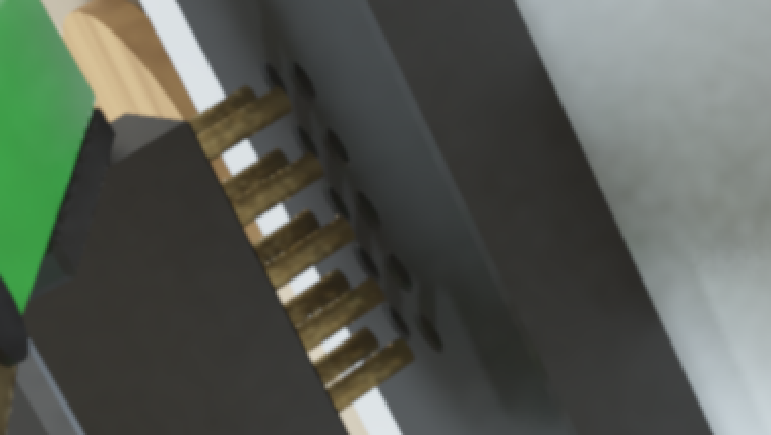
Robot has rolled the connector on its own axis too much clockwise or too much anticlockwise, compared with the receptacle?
clockwise

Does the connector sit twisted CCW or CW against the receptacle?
It sits twisted 2° CW.

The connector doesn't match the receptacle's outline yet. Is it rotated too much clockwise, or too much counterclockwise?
It's rotated too much clockwise.

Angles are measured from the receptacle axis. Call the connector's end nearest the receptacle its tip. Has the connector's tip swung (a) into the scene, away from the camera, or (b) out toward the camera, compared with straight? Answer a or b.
a

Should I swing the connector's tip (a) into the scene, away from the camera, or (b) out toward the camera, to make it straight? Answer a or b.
b
